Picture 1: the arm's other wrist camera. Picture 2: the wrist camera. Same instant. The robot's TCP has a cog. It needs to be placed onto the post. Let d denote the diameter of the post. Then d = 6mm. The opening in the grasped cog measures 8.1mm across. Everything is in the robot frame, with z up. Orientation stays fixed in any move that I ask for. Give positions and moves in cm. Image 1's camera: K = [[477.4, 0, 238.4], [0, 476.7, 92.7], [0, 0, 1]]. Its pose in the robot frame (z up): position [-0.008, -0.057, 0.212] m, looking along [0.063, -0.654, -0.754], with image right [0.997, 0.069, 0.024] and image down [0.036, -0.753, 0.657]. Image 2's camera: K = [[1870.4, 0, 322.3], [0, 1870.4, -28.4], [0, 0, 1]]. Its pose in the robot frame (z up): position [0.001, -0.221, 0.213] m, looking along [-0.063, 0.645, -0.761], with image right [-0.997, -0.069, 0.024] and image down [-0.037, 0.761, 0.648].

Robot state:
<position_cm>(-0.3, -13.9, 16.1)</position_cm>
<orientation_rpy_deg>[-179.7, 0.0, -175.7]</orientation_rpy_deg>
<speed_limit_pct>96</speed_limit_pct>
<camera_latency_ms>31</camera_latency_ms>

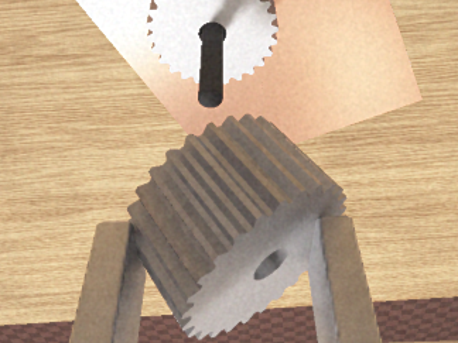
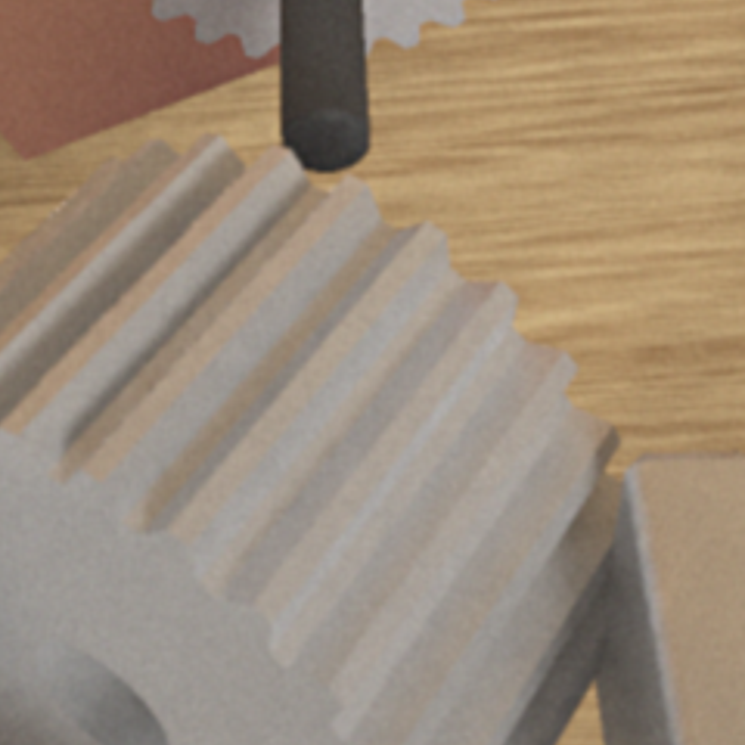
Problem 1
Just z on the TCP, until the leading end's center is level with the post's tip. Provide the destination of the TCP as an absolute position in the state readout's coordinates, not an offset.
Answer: (-0.3, -13.9, 13.8)
